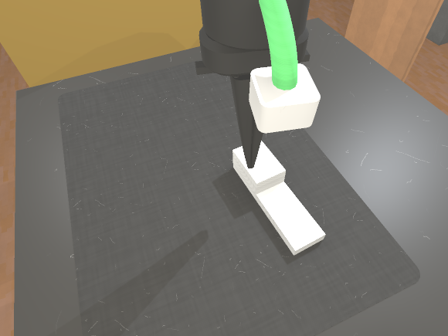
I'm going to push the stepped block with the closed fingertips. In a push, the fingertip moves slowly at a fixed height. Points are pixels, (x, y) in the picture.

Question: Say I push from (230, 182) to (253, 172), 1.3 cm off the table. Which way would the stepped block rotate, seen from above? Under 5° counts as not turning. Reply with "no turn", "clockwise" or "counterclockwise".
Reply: clockwise
